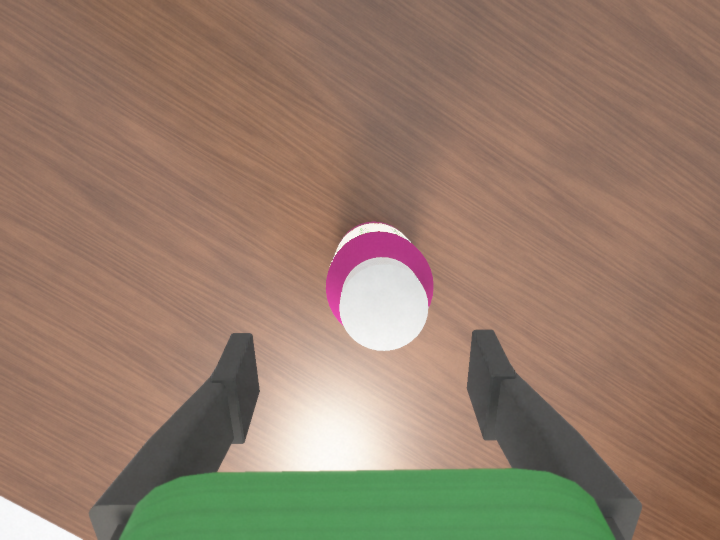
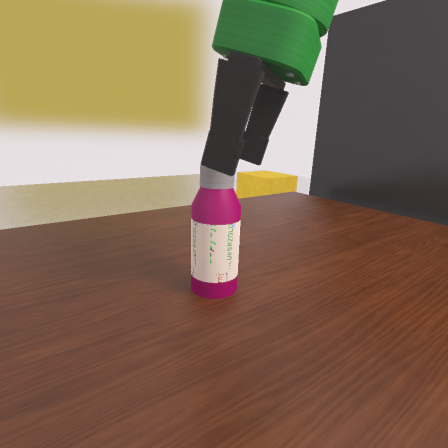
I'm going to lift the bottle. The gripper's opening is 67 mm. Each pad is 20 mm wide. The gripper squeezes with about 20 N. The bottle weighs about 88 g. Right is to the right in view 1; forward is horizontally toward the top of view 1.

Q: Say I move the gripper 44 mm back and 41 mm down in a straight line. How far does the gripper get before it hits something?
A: All the way
